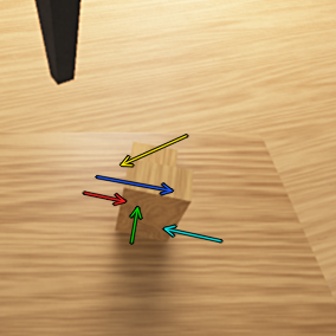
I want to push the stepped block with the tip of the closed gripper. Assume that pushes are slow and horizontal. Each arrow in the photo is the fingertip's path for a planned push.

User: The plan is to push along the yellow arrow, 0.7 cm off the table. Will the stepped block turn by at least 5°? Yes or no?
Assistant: Yes

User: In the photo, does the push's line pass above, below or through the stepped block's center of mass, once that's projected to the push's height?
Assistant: Above it

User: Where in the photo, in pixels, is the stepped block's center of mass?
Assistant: (150, 195)

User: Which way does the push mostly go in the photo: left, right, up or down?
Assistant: left

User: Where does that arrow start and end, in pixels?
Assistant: From (186, 135) to (121, 164)
